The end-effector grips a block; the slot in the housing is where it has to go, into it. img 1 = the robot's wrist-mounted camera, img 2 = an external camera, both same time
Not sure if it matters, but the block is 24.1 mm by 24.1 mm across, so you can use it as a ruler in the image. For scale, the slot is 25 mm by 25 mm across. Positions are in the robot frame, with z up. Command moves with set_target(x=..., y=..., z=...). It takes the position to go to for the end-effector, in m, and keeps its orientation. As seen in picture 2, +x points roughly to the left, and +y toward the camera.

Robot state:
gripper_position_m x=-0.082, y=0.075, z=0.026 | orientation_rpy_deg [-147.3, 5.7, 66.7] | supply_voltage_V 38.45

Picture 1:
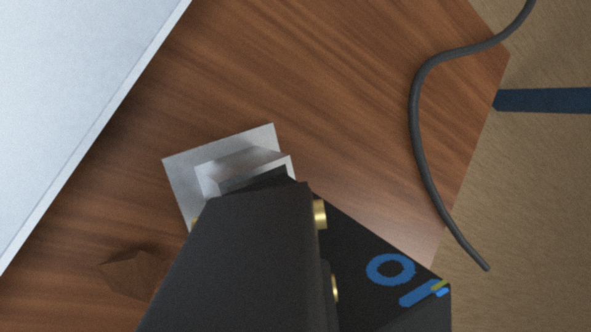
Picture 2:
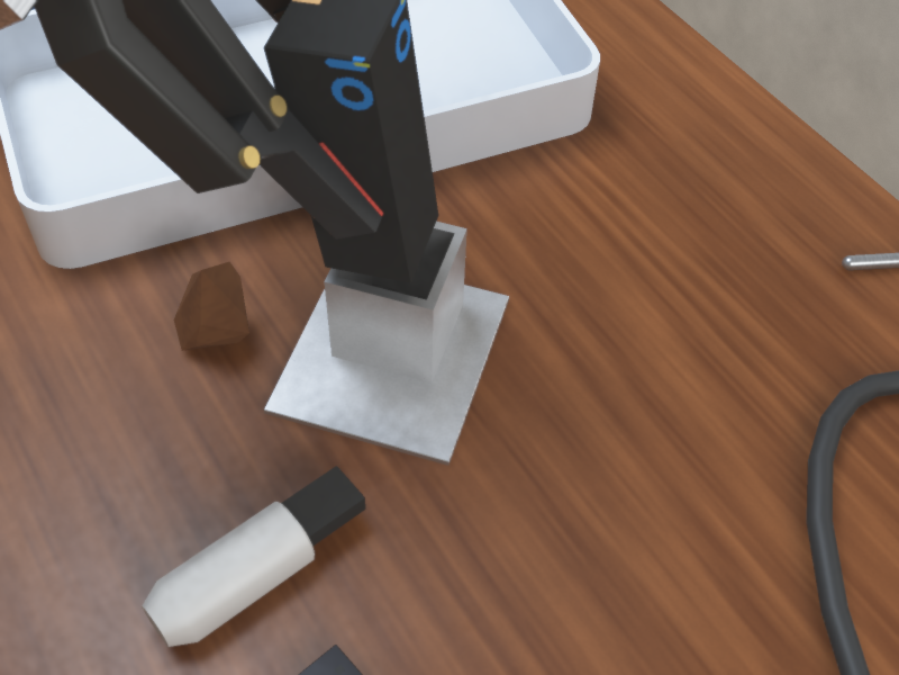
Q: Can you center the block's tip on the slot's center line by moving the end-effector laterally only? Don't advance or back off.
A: set_target(x=-0.086, y=0.076, z=0.026)
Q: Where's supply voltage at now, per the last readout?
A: 38.45 V
